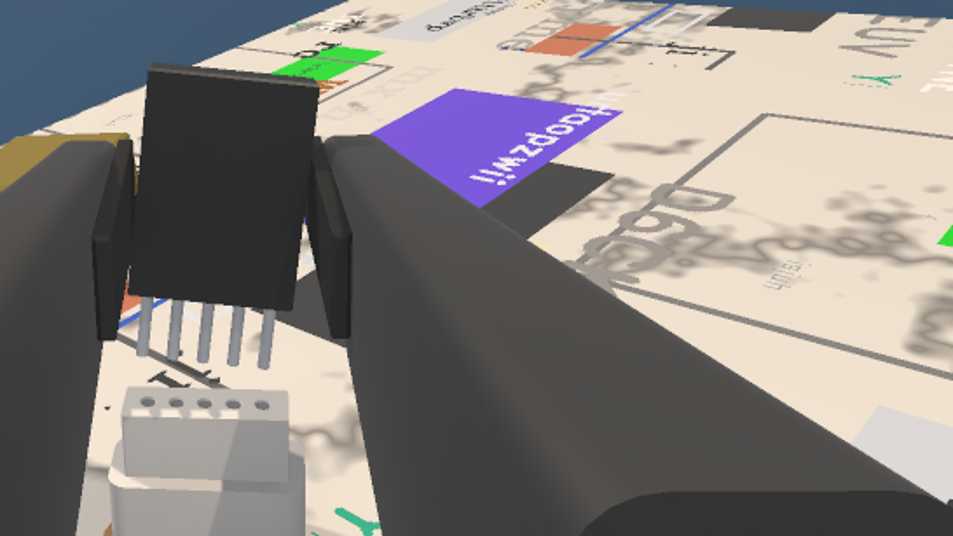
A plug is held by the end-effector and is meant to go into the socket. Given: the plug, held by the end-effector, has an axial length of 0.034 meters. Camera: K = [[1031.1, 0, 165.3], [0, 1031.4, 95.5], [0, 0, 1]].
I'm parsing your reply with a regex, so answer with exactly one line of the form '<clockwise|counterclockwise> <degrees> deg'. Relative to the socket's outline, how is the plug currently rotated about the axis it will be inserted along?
counterclockwise 4 deg

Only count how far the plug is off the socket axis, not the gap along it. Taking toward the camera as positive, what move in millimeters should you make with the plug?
-4.6 mm

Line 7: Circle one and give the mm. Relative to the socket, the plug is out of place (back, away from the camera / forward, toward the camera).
Forward, toward the camera, 4.6 mm

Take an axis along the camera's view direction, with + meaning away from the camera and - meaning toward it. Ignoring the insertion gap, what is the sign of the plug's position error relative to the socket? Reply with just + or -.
-

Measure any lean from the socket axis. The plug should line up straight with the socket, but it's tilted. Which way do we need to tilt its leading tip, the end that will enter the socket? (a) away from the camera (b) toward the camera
a

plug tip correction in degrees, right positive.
8

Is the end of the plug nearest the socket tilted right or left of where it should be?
left
